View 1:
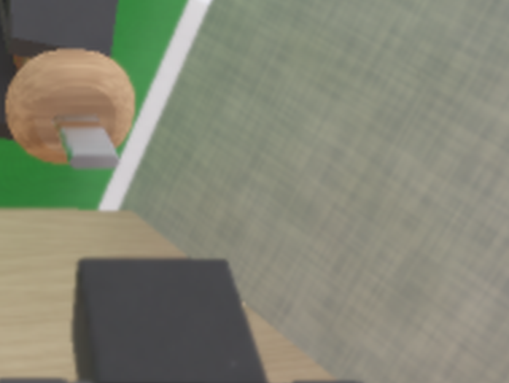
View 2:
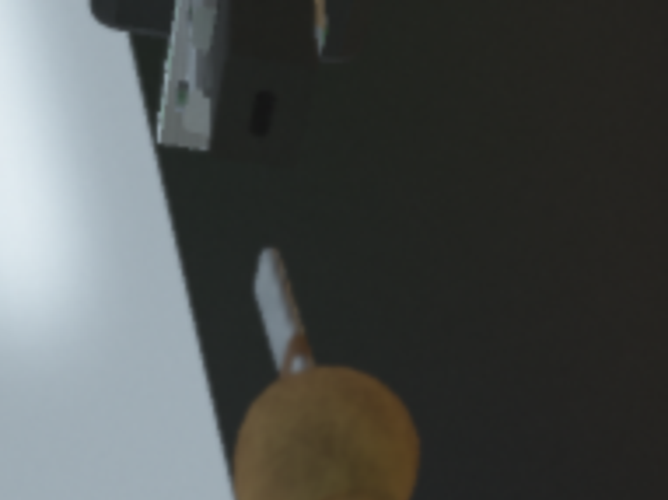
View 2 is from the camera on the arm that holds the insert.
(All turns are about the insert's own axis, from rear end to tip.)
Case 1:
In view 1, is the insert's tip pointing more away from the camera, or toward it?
toward

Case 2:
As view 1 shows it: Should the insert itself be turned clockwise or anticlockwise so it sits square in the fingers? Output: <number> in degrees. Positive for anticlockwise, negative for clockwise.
-13

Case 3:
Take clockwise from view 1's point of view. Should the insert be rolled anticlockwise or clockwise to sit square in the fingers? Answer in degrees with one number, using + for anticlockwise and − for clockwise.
-13

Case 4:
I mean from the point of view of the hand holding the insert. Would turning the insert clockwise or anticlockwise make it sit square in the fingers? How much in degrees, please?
13° anticlockwise
